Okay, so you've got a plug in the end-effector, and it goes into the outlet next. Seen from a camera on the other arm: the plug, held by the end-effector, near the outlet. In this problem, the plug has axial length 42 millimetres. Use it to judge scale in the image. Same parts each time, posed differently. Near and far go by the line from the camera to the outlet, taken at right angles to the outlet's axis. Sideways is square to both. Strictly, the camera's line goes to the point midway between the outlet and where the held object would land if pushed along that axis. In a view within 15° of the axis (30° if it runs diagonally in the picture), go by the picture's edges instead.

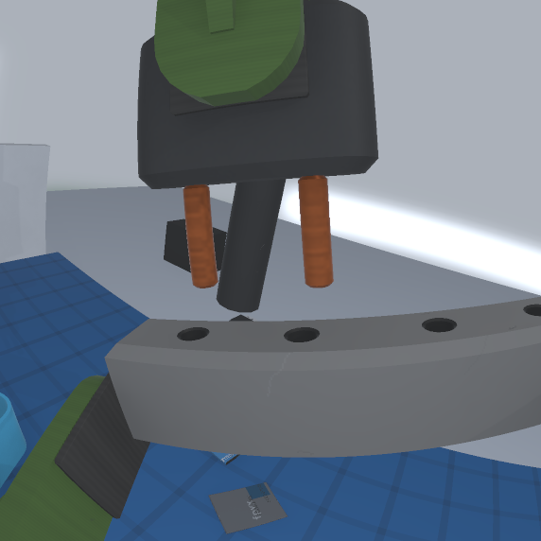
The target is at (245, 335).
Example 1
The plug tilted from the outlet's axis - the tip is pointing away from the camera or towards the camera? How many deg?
towards, 1°
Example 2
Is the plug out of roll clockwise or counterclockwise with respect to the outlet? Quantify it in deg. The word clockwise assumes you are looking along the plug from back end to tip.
clockwise, 4°
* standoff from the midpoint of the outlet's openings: 8.5 mm

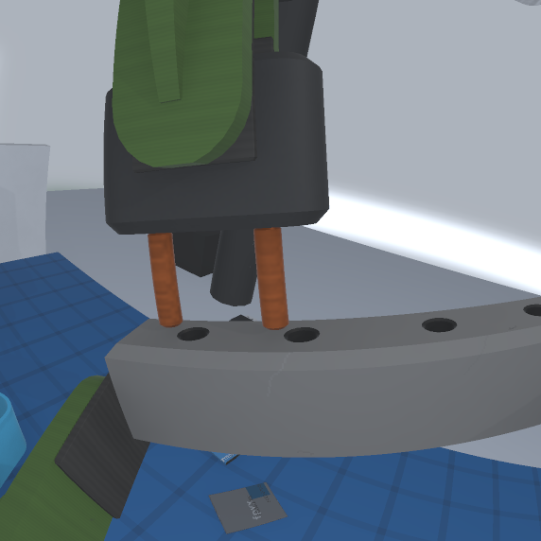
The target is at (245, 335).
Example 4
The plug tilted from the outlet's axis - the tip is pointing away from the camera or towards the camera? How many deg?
towards, 3°
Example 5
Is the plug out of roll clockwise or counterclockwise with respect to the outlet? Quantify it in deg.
0°
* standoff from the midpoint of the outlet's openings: 1.5 mm

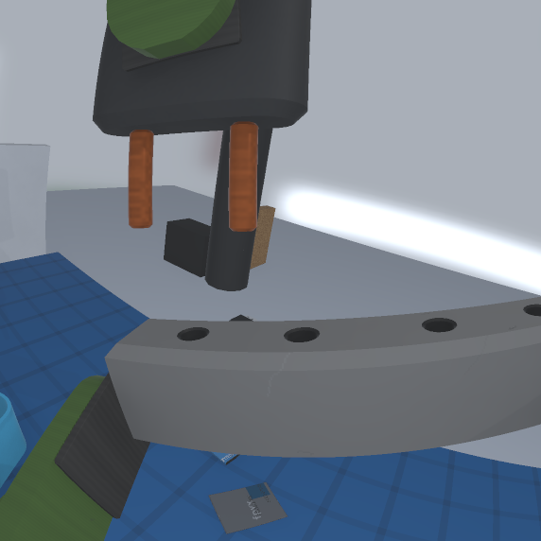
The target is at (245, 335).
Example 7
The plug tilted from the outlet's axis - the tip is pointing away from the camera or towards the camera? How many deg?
towards, 1°
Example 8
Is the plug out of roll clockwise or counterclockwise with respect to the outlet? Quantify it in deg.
clockwise, 2°
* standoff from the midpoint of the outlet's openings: 18.1 mm

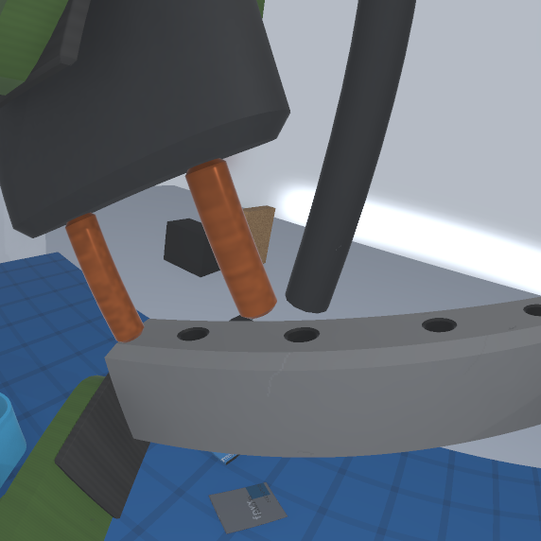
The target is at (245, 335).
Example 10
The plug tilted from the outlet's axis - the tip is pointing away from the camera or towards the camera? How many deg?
away, 1°
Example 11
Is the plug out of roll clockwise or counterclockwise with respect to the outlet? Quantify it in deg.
clockwise, 3°
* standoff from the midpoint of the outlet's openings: 8.6 mm
